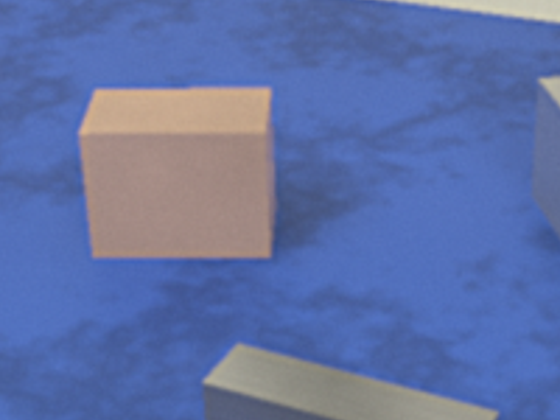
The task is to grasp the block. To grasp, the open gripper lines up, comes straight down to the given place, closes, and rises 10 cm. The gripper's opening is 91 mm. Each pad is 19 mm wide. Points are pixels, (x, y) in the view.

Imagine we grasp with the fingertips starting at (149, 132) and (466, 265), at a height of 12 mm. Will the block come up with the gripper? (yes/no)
no
